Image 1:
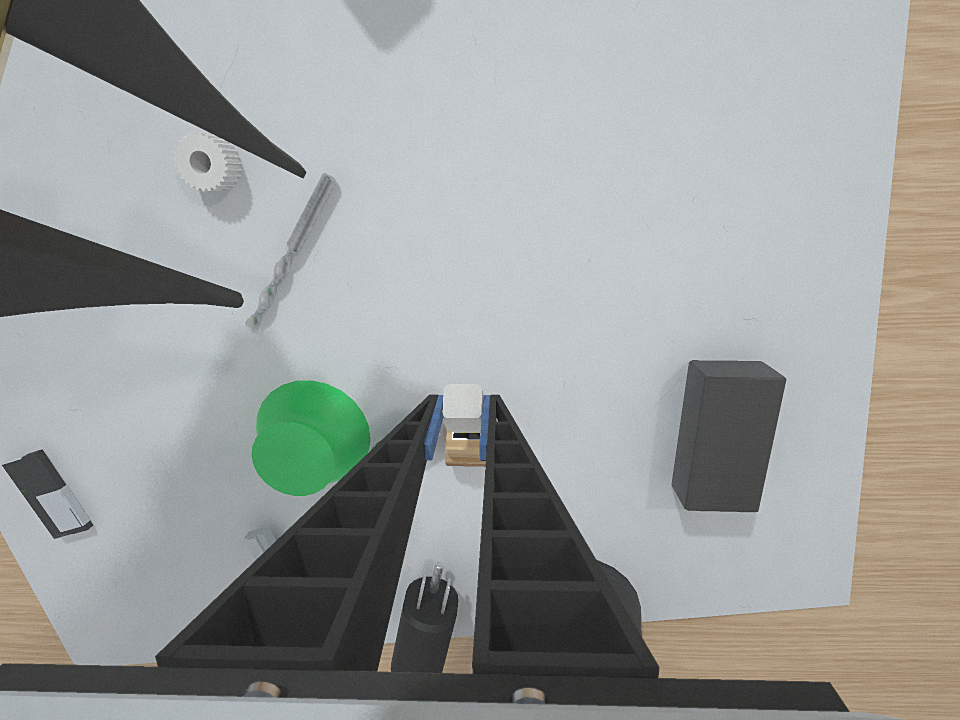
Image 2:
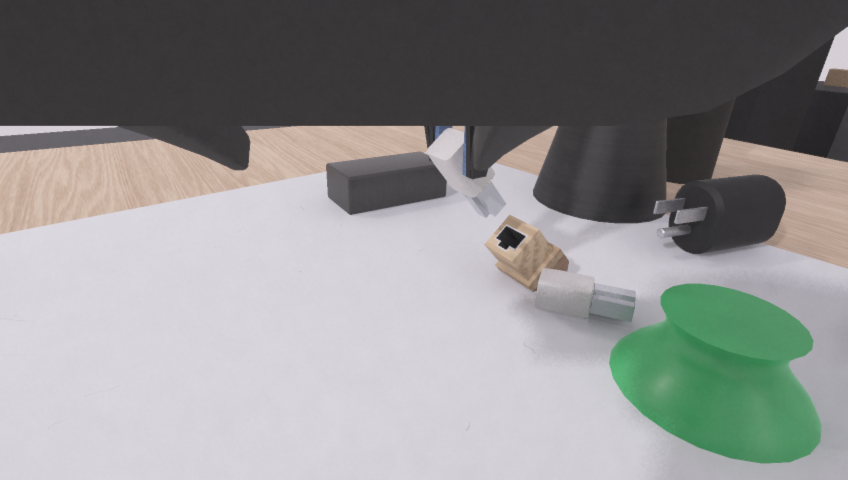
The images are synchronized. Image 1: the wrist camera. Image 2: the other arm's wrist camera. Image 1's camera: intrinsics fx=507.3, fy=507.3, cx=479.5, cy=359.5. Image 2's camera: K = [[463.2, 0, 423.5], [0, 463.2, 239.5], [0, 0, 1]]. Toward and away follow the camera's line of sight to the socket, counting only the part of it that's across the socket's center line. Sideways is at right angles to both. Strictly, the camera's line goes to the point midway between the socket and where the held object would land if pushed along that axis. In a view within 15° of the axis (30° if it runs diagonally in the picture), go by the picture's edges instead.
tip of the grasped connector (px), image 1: [468, 425]
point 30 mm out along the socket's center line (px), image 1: [462, 411]

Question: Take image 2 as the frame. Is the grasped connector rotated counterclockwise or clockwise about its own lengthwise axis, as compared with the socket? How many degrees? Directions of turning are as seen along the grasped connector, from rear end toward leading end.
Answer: 1 degree counterclockwise
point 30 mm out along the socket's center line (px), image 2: [476, 193]
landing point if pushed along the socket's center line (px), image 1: [470, 436]
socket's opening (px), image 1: [466, 431]

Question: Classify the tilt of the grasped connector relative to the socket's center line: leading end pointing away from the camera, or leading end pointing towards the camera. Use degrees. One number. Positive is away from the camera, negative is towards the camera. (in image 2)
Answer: 0

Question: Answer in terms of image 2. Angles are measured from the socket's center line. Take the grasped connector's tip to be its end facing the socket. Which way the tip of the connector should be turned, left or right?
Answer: It should be turned to the right.

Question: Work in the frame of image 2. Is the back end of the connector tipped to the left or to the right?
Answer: right
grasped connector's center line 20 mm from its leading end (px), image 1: [465, 412]
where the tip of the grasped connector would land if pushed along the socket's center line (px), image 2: [511, 231]

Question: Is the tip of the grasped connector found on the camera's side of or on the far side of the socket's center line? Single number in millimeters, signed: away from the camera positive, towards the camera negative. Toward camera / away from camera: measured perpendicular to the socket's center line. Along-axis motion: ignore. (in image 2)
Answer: 2
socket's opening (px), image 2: [510, 237]
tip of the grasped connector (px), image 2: [491, 205]
